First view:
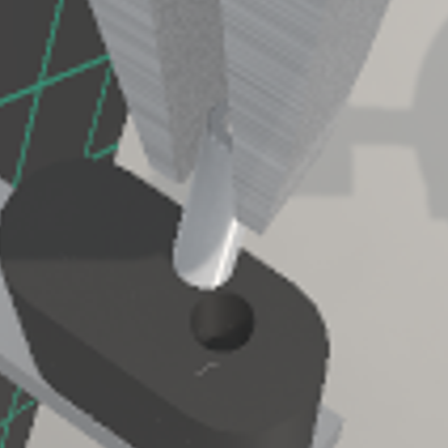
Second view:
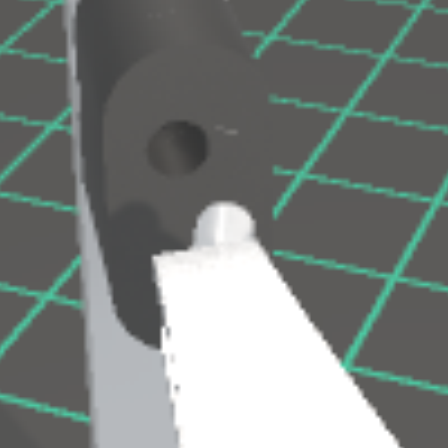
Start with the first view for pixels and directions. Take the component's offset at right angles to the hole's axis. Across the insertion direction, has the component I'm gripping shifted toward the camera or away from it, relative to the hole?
It has shifted toward the camera.

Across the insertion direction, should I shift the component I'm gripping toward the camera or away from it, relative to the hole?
I should shift it away from the camera.

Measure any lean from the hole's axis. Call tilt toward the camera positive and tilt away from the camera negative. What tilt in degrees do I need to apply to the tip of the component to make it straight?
-9°

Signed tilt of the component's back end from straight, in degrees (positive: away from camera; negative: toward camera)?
+9°

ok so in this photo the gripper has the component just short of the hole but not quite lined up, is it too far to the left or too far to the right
too far to the left

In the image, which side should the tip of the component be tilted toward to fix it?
Right

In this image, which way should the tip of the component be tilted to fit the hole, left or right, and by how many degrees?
Right, 11 degrees
